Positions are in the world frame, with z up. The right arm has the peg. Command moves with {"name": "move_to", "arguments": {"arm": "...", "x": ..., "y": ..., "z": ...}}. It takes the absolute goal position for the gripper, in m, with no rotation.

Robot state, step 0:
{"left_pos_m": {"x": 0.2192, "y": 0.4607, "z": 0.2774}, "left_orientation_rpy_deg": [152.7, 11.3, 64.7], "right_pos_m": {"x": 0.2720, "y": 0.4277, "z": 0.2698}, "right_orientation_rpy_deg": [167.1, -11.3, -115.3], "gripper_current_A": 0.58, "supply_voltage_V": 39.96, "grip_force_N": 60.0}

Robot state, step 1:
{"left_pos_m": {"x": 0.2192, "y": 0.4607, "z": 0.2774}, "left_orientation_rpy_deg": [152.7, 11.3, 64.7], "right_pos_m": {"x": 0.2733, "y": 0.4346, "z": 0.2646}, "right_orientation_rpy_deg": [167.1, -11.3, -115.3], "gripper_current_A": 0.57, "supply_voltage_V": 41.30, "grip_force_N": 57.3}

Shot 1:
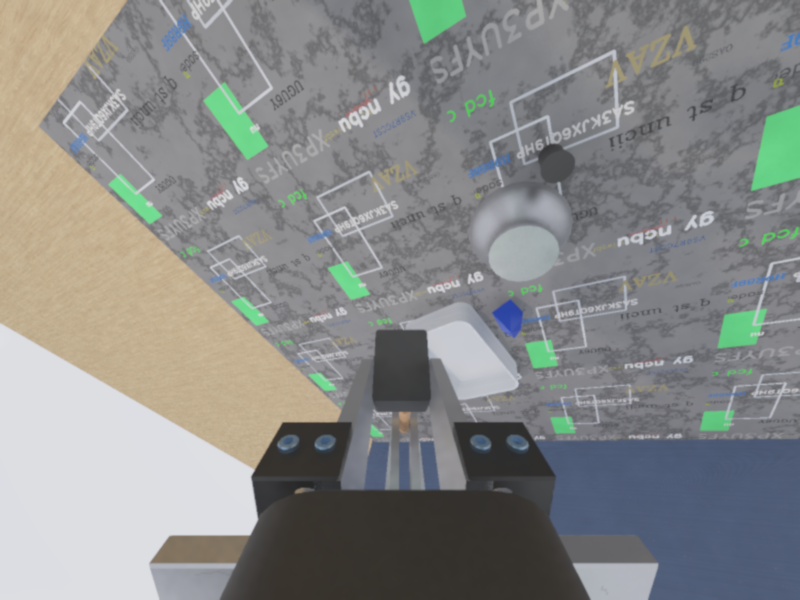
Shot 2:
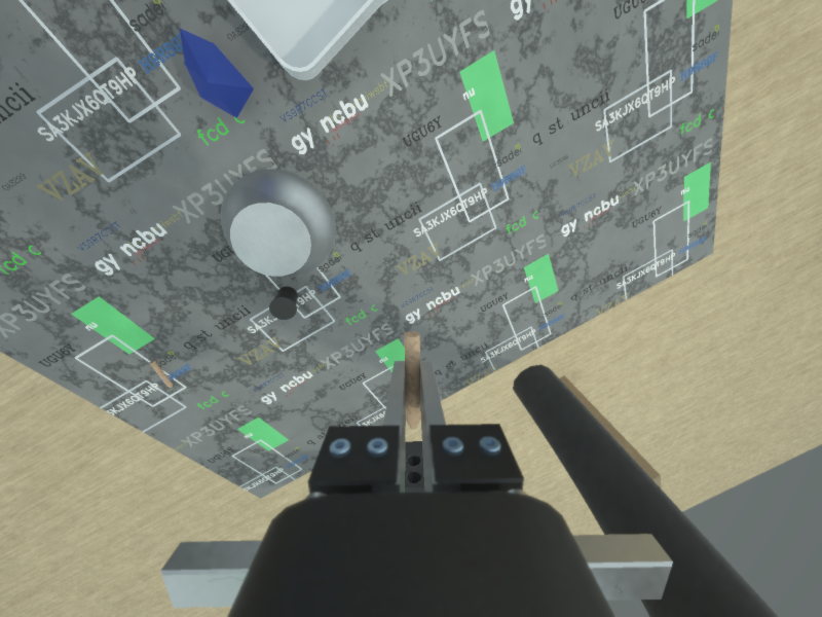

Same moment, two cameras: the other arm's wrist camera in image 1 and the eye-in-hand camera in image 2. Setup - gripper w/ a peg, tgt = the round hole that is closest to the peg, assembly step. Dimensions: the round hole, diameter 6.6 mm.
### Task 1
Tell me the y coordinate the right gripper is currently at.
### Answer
0.4346 m
